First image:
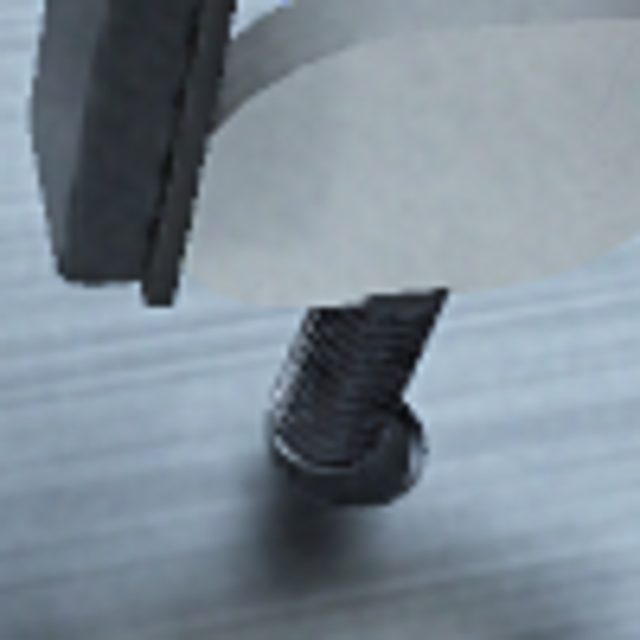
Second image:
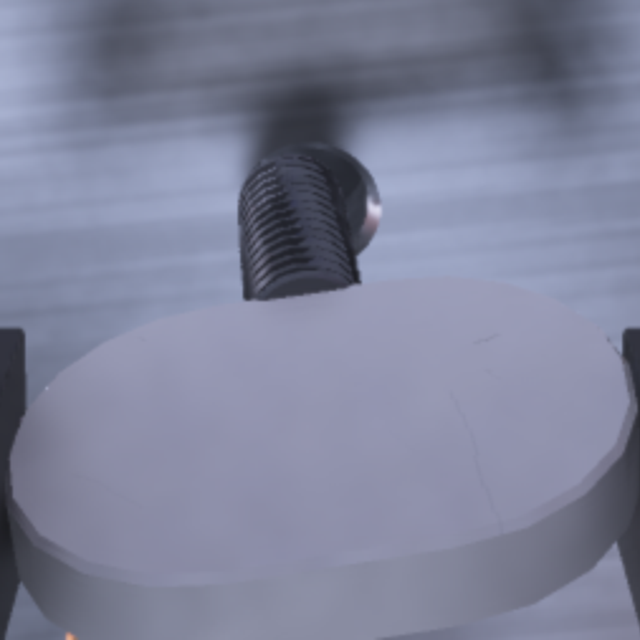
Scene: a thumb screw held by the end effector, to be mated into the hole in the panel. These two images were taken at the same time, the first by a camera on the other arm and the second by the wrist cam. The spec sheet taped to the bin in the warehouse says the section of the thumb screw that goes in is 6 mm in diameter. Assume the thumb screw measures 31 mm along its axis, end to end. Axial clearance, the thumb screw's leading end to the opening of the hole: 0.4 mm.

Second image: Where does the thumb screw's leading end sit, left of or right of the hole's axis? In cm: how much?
Left, 0.11 cm

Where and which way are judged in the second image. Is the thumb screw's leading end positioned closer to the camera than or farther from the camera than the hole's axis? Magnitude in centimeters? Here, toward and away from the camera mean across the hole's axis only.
Closer, 0.06 cm

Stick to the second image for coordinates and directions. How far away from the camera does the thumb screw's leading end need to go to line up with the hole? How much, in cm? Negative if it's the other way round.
0.06

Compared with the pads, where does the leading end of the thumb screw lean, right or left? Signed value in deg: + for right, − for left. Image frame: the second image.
-5.0
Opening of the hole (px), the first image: (347, 441)
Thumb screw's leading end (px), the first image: (323, 427)
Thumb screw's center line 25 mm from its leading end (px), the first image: (469, 84)
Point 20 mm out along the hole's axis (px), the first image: (426, 176)
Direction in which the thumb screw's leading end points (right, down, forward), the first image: [-0.27, 0.72, 0.63]
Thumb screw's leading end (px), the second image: (290, 201)
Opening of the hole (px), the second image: (310, 208)
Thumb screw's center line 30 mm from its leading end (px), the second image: (343, 583)
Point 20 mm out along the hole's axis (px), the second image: (306, 430)
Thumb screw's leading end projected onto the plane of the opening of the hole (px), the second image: (290, 198)
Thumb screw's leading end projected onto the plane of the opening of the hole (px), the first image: (322, 432)

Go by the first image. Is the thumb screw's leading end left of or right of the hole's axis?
Left

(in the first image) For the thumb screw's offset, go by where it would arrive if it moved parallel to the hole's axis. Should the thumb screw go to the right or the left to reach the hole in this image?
The right
